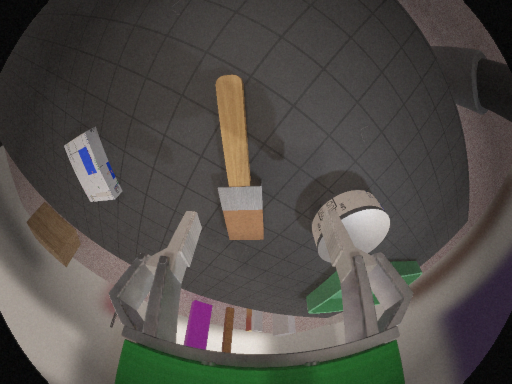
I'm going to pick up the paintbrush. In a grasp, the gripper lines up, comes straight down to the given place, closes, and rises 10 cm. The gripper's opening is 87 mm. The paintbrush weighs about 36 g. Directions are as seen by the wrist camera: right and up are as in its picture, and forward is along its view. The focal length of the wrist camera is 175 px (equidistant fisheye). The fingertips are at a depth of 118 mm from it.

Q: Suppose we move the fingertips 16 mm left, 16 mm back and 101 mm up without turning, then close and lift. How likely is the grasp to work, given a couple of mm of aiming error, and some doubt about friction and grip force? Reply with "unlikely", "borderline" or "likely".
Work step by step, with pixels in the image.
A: Open fingertips: (179, 82) and (300, 75)
Their height above the table: 8 mm
Way in: clear.
The fingers overlap it by 4 mm from their tips.
Width at the pads: 17 mm
Once gripped, the pads press on it head-on.
Weight: about 36 g
Center of mass: (240, 185), 89 mm horizontally from the middle of where it's gripped
The pads can hold that.
Answer: likely
